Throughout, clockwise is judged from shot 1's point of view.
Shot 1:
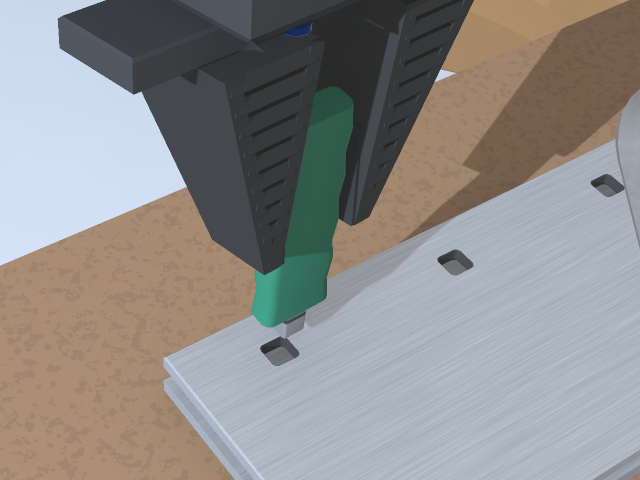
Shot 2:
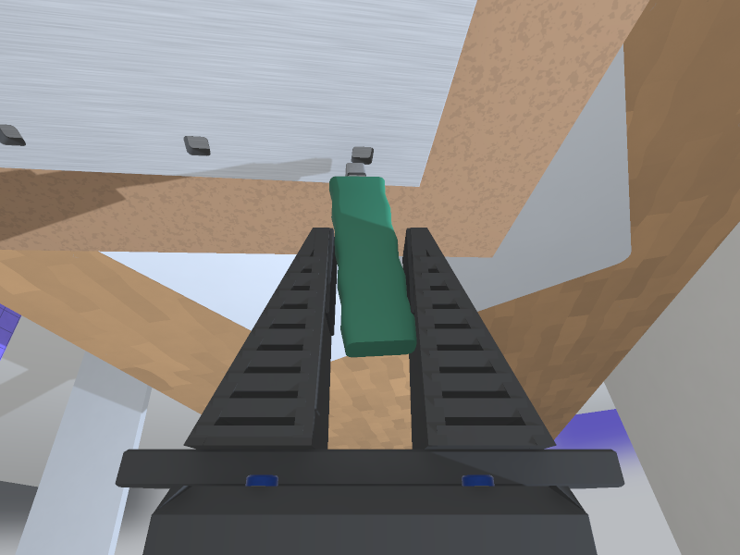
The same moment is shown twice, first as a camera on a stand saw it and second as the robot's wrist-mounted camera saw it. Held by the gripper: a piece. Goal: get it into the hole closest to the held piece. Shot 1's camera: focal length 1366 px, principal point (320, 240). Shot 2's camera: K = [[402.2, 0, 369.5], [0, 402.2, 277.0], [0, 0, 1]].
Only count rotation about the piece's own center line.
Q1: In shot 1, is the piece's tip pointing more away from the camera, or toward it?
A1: away

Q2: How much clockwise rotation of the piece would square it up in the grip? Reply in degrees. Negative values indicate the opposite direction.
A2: -6
